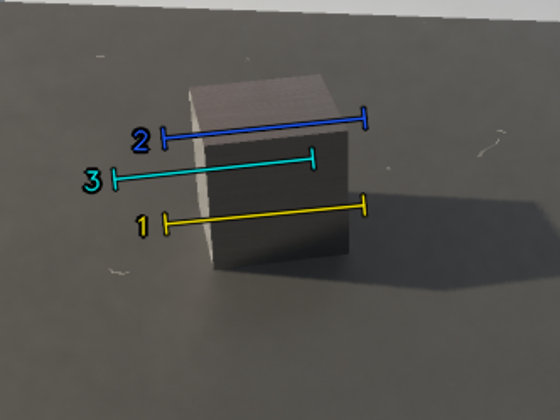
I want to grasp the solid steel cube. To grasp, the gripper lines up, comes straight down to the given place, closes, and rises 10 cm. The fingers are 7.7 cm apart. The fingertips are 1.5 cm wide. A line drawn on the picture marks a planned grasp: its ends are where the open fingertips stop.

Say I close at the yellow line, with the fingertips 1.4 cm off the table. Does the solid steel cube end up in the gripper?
Yes.
